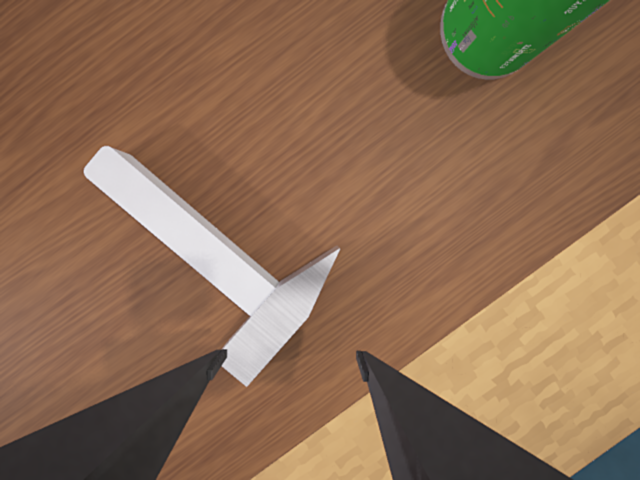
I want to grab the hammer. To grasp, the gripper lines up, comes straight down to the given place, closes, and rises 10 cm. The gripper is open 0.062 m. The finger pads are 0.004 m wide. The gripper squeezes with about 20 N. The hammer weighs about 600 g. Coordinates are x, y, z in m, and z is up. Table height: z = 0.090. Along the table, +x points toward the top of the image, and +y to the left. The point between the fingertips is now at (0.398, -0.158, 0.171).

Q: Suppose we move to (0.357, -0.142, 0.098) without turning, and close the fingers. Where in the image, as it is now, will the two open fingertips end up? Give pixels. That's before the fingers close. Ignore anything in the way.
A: (235, 364) and (319, 365)

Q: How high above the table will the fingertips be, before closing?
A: 0.008 m

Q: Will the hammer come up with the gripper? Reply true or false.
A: false

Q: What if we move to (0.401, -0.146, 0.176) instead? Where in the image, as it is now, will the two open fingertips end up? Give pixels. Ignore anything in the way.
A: (197, 350) and (330, 351)

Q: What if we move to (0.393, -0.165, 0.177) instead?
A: (238, 368) and (372, 369)

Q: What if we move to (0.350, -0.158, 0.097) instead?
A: (258, 372) and (341, 373)

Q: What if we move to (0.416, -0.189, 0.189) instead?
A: (288, 329) and (434, 330)
